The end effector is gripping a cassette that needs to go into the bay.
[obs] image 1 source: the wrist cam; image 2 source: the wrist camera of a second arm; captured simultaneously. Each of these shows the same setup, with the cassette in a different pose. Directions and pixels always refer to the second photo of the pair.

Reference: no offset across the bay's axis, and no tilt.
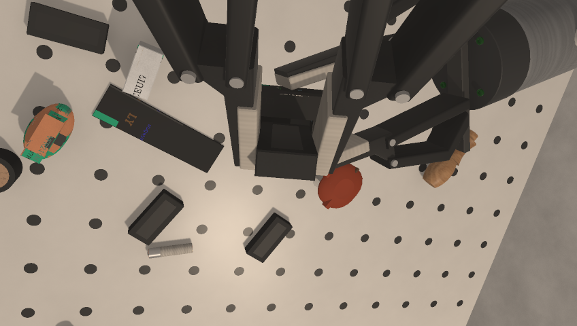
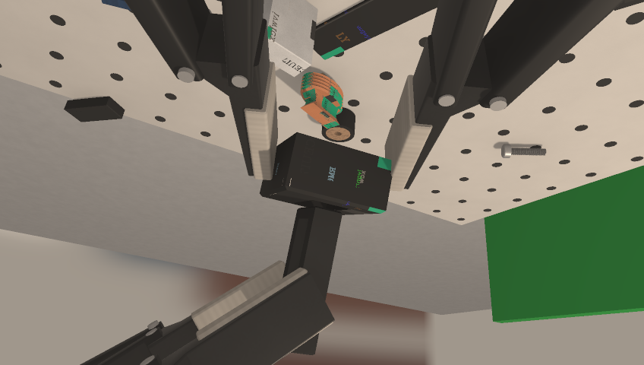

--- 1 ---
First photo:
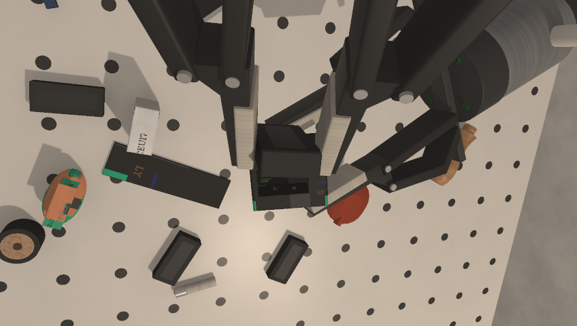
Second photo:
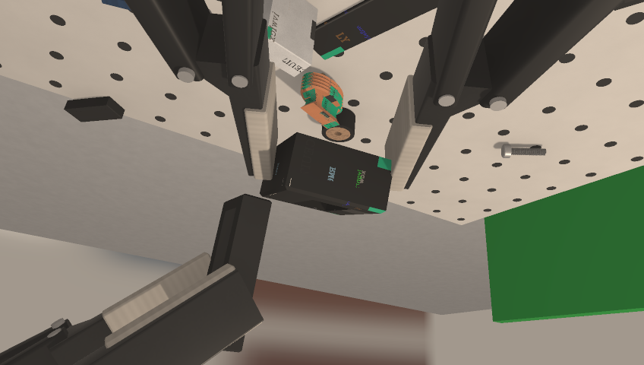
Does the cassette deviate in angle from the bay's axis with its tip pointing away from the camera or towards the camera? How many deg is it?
away, 7 degrees
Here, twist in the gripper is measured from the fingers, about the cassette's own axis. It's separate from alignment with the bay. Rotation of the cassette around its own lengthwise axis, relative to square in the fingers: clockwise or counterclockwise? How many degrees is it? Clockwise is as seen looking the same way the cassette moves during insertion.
0 degrees
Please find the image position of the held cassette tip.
[247, 200]

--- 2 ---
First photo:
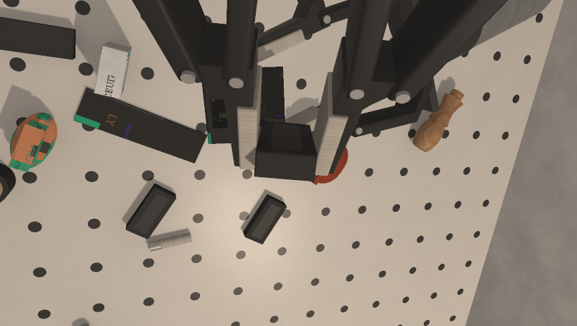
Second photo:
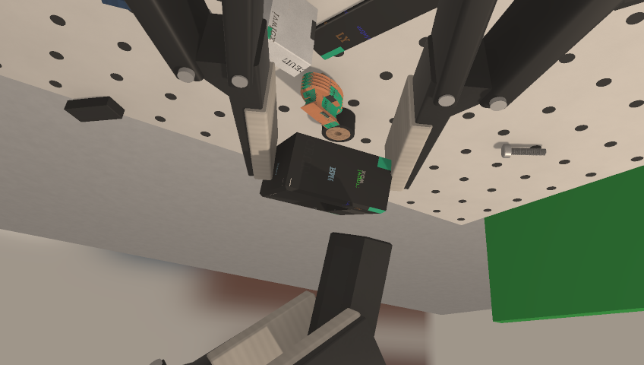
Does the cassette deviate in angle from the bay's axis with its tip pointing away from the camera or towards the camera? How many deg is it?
0 degrees
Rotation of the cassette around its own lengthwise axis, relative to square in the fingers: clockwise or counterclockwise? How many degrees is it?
0 degrees
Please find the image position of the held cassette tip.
[360, 237]

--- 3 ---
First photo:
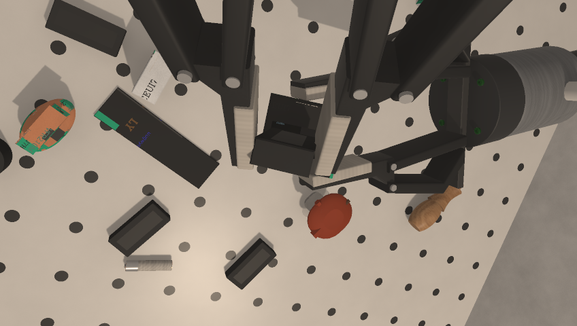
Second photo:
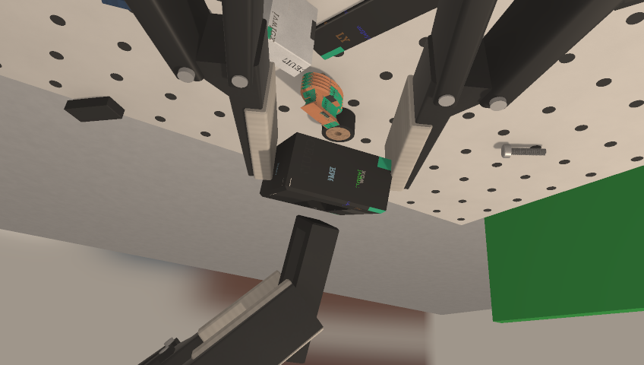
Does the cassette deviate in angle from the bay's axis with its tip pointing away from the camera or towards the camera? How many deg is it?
towards, 8 degrees
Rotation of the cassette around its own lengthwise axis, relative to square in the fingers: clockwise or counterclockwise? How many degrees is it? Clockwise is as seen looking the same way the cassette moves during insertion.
clockwise, 8 degrees
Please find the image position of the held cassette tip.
[317, 221]
